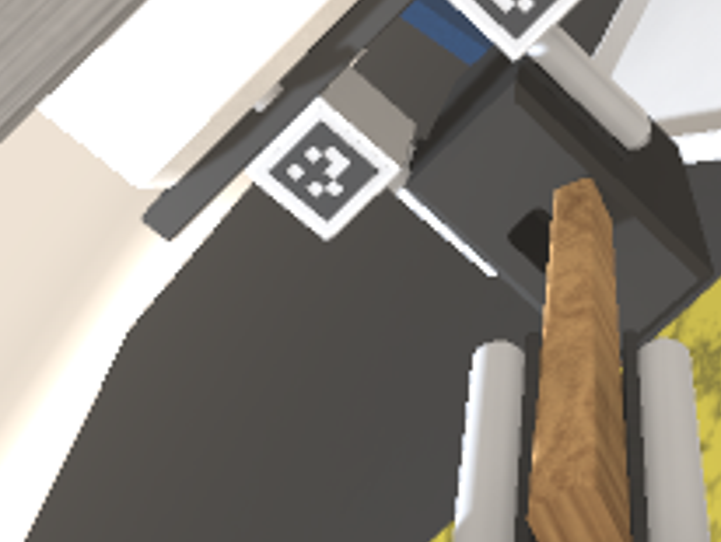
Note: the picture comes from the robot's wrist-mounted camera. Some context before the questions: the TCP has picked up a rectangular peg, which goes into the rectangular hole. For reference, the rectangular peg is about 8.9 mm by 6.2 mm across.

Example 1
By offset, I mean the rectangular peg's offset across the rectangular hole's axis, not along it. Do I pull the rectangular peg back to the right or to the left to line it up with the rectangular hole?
left

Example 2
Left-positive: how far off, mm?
-5.4 mm

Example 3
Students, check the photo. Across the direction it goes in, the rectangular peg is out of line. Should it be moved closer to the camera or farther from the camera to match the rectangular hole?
Farther

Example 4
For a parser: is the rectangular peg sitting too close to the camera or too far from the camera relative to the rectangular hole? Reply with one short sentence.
It is too close to the camera.

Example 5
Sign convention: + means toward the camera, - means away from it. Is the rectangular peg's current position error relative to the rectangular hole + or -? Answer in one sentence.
The error is +.

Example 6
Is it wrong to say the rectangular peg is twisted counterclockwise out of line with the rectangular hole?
Yes

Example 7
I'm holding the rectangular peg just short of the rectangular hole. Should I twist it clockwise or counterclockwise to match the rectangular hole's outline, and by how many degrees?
Counterclockwise, 21 degrees.

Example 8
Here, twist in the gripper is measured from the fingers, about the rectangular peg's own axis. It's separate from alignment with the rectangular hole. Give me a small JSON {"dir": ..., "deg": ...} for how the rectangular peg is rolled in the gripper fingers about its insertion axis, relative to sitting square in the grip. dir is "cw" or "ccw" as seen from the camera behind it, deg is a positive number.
{"dir": "ccw", "deg": 23}

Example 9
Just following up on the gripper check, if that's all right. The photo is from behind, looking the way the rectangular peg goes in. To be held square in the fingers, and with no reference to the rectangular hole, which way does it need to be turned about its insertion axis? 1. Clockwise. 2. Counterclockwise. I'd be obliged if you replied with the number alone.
1
